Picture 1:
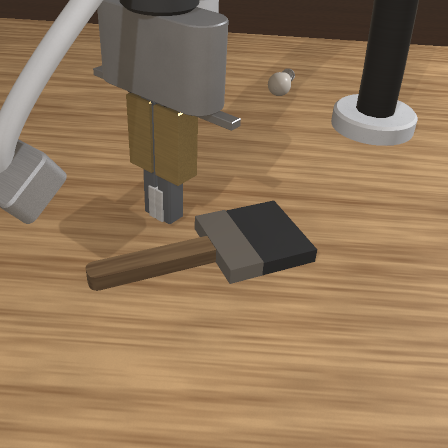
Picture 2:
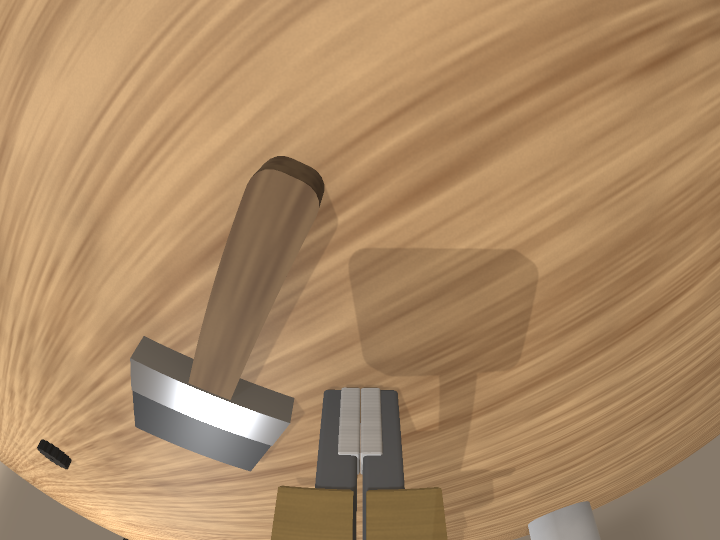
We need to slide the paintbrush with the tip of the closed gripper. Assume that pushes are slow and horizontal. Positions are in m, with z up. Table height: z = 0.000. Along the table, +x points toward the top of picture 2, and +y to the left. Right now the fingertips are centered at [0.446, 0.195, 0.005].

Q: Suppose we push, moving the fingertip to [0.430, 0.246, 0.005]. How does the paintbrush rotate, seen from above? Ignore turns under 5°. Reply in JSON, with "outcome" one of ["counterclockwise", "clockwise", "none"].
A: {"outcome": "clockwise"}

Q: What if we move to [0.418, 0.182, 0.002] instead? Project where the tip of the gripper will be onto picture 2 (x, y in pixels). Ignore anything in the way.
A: [388, 428]
